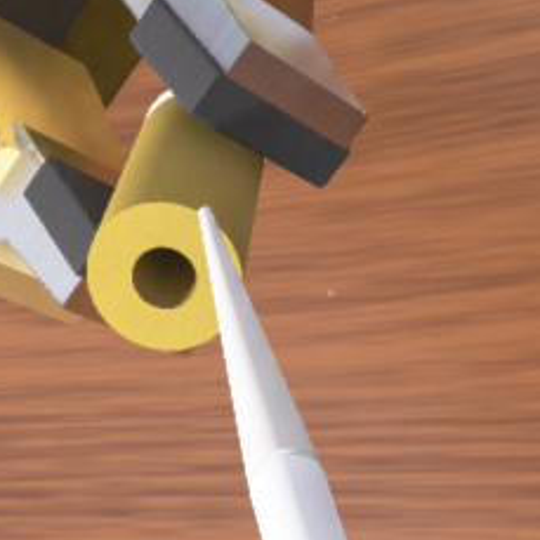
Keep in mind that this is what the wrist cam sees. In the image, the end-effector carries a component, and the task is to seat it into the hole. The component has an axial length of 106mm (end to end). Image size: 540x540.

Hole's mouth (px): [164, 278]
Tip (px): [205, 212]
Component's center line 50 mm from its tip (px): [290, 494]
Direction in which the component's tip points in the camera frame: [-0.23, -0.69, 0.69]
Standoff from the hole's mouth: 2.0 mm
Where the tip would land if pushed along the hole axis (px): [206, 206]
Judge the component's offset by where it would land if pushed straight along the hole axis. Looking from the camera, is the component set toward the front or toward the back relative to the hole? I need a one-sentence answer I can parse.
It is set toward the front.
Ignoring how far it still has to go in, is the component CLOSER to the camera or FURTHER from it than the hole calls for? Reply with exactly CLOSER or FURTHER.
CLOSER
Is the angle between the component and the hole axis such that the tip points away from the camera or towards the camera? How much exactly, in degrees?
Towards, 7 degrees
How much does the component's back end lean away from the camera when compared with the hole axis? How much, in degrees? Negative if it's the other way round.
7
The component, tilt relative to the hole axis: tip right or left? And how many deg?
Left, 16 degrees
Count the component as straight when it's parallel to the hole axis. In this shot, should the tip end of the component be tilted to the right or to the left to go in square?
It should be tilted to the right.
